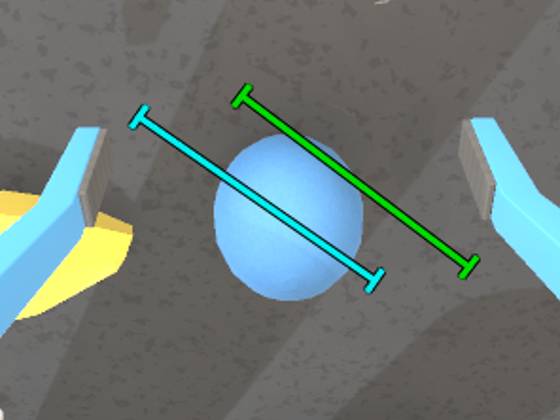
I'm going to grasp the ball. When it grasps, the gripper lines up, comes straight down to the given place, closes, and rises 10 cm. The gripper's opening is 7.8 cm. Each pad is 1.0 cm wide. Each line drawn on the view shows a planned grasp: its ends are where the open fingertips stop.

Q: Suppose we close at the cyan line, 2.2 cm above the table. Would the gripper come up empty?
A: No
